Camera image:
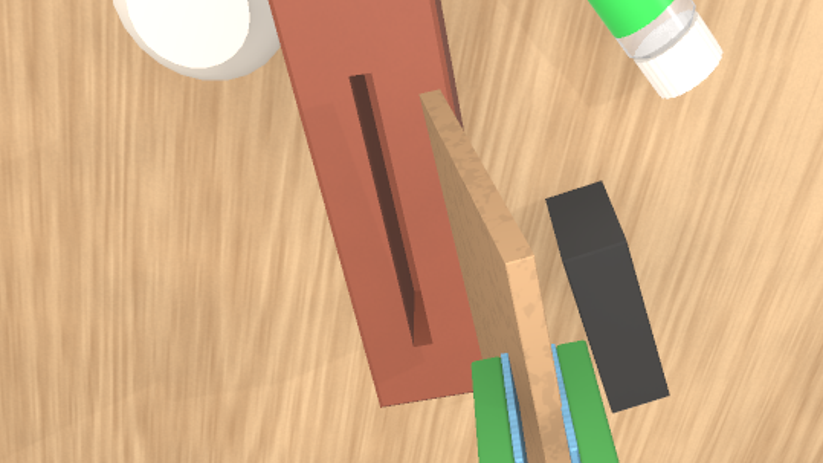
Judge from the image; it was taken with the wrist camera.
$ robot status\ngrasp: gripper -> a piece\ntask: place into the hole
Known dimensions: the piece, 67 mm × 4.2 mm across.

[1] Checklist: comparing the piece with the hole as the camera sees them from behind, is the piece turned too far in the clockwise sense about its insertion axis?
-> No

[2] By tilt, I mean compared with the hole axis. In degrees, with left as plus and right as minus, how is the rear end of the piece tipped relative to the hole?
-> -9°

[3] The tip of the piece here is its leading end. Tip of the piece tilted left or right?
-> Left

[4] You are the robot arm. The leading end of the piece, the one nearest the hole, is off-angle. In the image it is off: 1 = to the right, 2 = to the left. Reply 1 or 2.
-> 2

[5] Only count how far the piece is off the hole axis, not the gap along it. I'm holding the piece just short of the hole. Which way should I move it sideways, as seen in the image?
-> Left.

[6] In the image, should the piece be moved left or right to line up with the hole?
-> Left

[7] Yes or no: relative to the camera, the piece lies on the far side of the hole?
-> No

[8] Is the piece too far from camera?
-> No

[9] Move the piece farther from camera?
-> Yes
